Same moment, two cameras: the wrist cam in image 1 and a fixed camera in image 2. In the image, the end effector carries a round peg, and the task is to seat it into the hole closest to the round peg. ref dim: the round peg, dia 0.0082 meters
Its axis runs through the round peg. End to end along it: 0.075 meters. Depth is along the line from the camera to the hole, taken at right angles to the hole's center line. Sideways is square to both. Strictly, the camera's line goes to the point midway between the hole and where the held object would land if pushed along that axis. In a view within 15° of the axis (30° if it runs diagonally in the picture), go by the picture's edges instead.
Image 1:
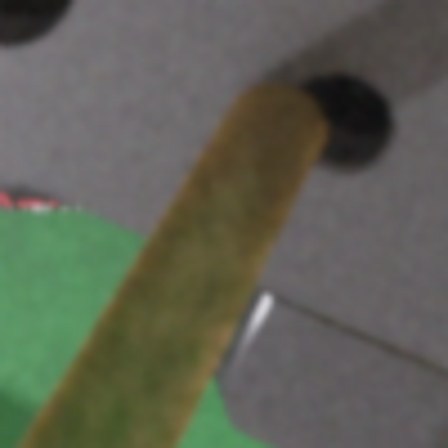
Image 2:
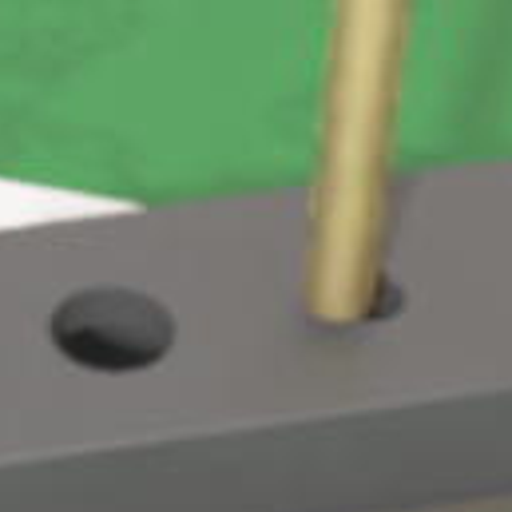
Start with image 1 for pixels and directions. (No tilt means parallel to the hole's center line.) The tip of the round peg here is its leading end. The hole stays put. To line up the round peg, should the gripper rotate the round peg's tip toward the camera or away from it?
Rotate the tip 7° toward the camera.
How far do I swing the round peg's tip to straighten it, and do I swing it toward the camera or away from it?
7°, toward the camera
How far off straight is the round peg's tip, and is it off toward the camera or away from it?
7°, away from the camera
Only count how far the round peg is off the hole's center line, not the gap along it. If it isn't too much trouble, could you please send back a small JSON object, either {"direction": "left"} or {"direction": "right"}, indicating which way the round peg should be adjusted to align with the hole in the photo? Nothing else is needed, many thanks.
{"direction": "right"}
